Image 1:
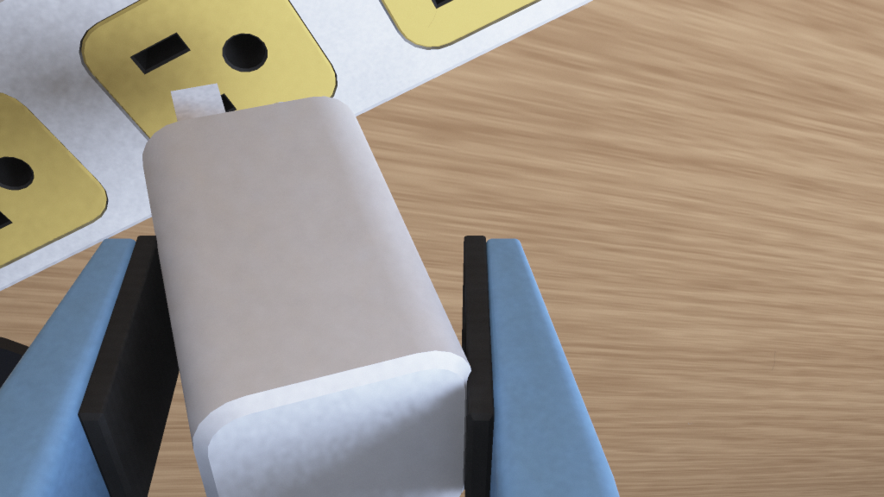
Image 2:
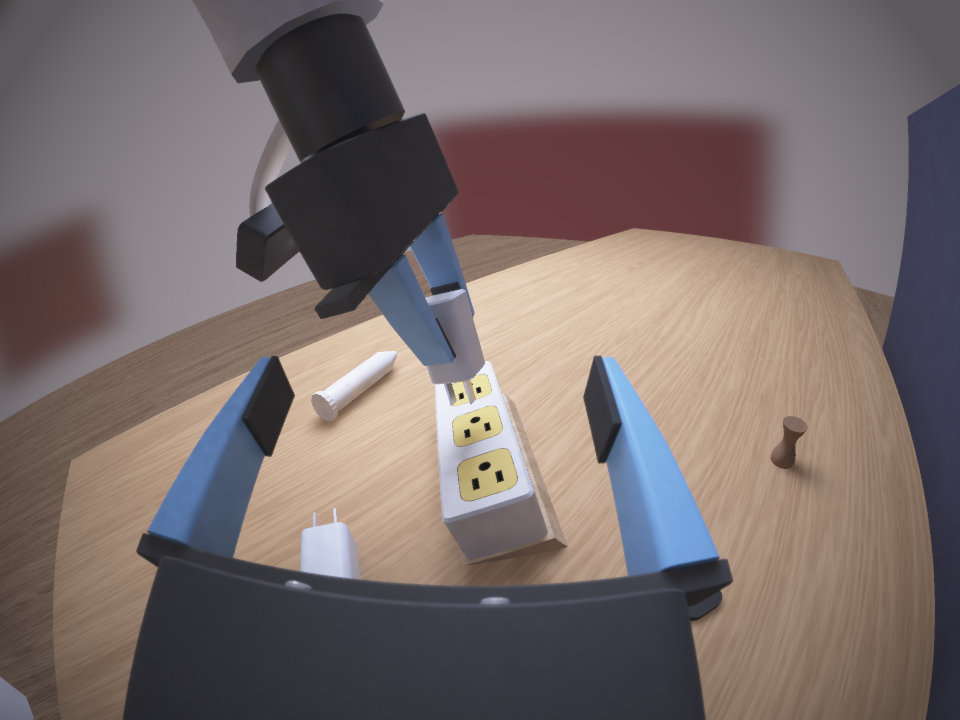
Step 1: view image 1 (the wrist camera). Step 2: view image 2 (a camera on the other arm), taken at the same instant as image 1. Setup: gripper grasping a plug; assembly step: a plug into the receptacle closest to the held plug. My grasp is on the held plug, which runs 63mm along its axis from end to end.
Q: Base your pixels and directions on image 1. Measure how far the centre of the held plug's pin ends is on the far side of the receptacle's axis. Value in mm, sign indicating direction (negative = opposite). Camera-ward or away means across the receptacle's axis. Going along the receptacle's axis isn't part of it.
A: -2.3
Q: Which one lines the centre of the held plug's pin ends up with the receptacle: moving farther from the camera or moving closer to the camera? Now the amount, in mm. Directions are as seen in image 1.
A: farther, 2.3 mm
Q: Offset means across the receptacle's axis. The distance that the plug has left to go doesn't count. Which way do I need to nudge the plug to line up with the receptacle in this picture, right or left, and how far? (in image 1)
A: Left, 3.8 mm
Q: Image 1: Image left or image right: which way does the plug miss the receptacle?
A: Image right
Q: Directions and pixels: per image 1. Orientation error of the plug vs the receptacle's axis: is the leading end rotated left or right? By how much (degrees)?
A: left, 9 deg
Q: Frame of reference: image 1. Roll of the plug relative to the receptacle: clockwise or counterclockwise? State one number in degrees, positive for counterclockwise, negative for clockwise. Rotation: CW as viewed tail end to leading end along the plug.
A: -25
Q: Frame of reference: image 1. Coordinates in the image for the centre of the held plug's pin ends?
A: (238, 121)
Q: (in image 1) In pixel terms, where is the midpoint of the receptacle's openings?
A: (212, 69)
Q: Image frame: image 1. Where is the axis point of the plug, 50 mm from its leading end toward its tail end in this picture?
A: (317, 379)
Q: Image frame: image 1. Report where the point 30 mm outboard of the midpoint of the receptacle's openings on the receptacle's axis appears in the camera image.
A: (209, 190)
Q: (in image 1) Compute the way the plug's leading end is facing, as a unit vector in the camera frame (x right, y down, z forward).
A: [-0.31, -0.64, 0.70]
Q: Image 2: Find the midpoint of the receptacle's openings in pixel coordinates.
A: (476, 425)
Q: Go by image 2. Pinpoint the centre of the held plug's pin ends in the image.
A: (466, 399)
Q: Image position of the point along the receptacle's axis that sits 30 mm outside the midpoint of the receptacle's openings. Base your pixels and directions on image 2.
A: (459, 385)
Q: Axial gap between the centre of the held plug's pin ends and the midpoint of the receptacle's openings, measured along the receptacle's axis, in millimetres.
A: 17.1 mm
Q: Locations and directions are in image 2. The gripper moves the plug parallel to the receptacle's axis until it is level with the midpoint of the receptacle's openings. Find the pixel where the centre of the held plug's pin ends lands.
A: (475, 421)
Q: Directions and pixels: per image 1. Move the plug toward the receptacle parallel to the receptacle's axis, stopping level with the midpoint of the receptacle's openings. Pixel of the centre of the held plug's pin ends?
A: (237, 57)
